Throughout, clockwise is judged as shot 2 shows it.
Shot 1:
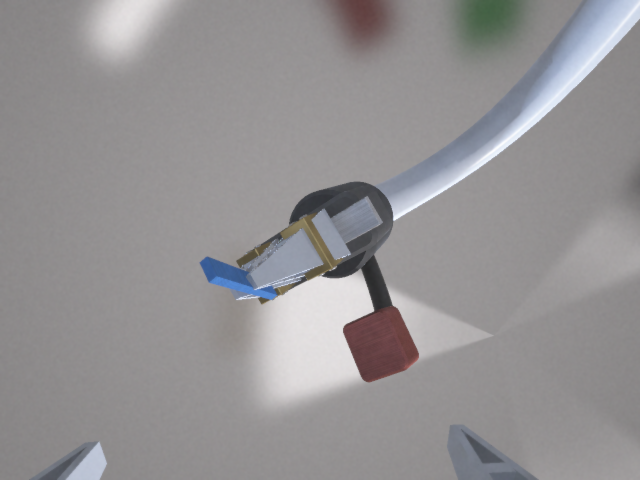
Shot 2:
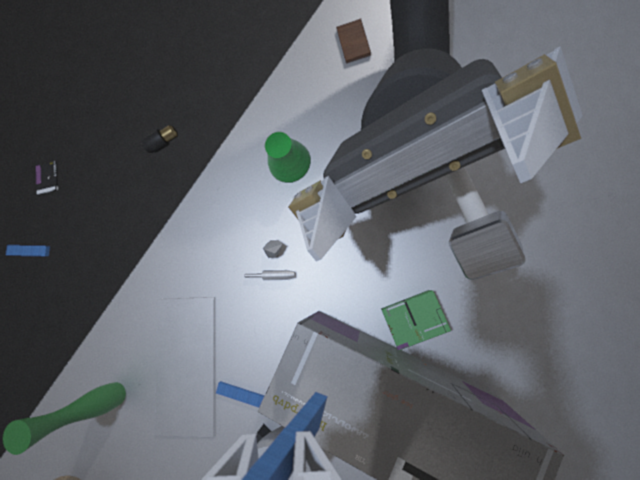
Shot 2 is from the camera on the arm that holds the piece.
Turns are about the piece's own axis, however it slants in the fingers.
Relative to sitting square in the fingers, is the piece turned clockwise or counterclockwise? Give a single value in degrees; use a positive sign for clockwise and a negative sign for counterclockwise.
+18
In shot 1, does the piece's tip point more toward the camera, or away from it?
toward
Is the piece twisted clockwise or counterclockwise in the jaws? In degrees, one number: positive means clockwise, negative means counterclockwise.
+18
